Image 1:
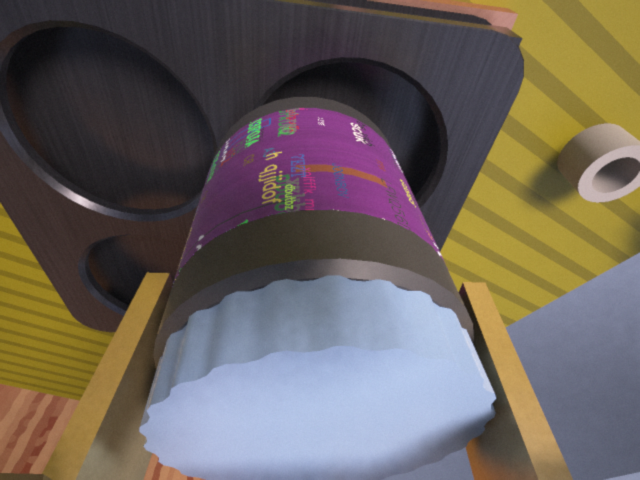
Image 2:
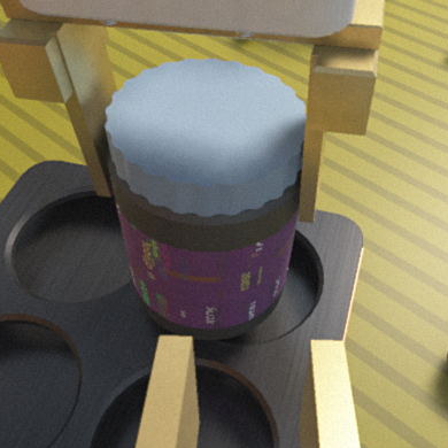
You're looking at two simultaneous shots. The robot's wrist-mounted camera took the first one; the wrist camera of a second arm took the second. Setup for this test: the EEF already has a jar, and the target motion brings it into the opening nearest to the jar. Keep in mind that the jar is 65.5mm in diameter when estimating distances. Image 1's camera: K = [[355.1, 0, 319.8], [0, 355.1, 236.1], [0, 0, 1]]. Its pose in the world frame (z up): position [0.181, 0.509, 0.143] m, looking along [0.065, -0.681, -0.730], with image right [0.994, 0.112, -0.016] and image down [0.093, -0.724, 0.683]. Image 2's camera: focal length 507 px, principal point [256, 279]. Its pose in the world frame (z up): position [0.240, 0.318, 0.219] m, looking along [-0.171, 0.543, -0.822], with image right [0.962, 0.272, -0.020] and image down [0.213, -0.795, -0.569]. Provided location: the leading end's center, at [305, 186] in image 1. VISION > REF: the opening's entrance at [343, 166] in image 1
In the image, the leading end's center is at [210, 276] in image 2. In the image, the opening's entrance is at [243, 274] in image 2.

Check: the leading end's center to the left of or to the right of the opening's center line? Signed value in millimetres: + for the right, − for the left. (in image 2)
-15

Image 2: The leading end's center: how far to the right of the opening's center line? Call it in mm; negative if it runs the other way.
-15

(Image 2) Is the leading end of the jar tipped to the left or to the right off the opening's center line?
Left

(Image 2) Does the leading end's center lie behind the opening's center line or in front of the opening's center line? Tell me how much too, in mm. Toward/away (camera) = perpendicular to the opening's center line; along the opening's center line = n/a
In front, 2 mm

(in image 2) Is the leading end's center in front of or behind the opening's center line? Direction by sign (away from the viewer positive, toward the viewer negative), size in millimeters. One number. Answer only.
-2
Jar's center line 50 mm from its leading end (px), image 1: [312, 293]
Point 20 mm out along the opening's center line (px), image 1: [345, 200]
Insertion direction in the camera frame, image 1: [0.02, -0.68, 0.73]
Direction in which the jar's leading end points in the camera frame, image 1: [-0.07, -0.66, 0.75]
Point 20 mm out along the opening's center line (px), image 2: [241, 246]
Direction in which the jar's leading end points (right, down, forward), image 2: [-0.07, 0.58, 0.81]
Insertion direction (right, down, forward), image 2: [0.02, 0.57, 0.82]
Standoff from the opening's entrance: 4 mm
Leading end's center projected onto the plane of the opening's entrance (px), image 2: [211, 281]
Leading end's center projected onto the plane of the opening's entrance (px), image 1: [305, 180]
